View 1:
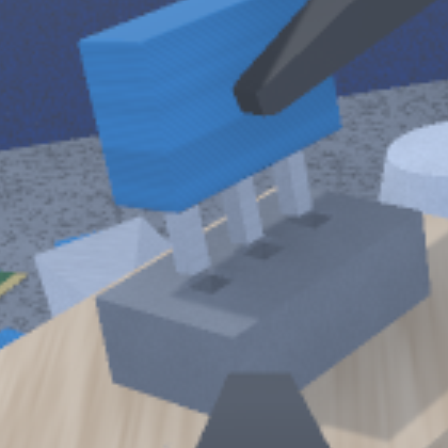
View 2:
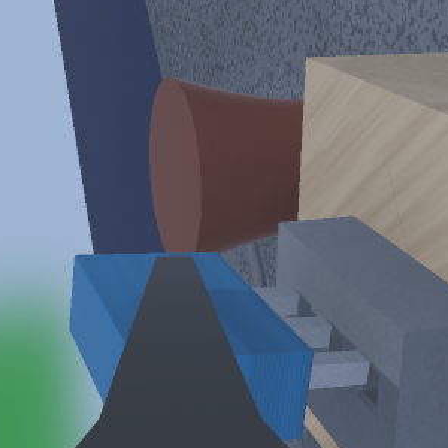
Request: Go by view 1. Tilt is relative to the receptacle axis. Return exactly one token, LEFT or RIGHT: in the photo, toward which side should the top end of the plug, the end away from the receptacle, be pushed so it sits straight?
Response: RIGHT

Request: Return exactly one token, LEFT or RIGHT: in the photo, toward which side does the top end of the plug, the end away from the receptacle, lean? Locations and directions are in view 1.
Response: LEFT

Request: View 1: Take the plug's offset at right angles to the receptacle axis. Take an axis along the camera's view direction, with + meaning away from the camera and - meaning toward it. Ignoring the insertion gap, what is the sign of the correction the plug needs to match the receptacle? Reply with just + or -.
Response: -

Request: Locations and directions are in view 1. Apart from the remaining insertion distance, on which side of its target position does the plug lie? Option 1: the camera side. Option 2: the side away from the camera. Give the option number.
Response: 2

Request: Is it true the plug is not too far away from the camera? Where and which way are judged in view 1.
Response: No

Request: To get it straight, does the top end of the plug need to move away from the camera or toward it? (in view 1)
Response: Toward

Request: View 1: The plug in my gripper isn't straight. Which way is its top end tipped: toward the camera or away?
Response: Away from the camera.

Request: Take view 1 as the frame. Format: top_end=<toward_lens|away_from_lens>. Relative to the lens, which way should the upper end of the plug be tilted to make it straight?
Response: top_end=toward_lens

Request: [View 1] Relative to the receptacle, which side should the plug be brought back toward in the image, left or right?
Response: Right

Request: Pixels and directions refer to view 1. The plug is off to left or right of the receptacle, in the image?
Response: Left

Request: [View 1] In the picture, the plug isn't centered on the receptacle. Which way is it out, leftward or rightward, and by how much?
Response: Leftward, 2.2 mm
